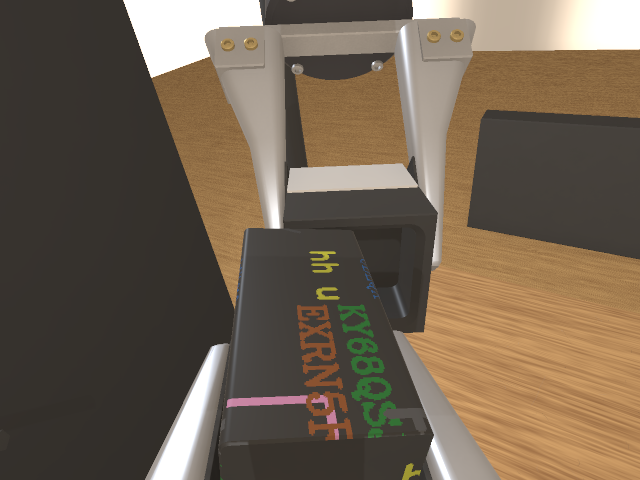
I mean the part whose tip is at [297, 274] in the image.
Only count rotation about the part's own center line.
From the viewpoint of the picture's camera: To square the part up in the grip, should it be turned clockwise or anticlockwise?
Anticlockwise
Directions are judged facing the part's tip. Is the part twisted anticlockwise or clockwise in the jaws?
Anticlockwise
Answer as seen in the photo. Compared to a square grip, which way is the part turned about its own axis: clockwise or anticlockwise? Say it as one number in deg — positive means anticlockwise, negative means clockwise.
-7
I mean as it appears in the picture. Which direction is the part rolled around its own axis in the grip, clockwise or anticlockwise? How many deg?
7° clockwise
